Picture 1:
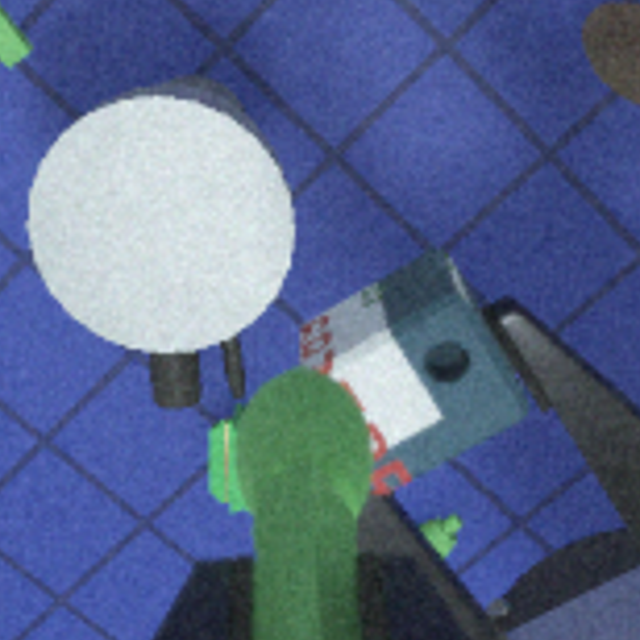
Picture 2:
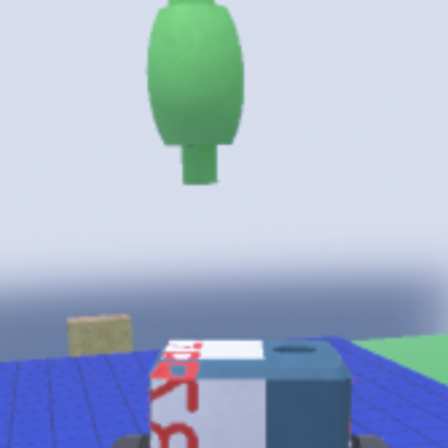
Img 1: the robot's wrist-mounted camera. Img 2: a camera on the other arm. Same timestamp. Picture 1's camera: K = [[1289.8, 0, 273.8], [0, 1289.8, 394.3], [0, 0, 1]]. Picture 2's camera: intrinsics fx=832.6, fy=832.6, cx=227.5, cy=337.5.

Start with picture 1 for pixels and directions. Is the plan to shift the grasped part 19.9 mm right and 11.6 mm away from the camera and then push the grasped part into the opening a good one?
Not yet. Tilt the grasped part's tail end 3° towards the camera, pivoting on its tip. Then make that move, and push it straight in.
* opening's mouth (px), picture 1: (447, 362)
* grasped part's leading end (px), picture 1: (301, 386)
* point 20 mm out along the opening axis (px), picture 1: (466, 422)
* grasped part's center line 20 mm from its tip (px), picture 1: (304, 467)
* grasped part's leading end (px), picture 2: (200, 184)
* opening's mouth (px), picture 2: (294, 348)
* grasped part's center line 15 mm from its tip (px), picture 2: (196, 90)
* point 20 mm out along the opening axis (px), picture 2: (295, 213)
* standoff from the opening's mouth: 24.5 mm
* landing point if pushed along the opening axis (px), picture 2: (201, 329)
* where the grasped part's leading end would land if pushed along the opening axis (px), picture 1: (297, 316)
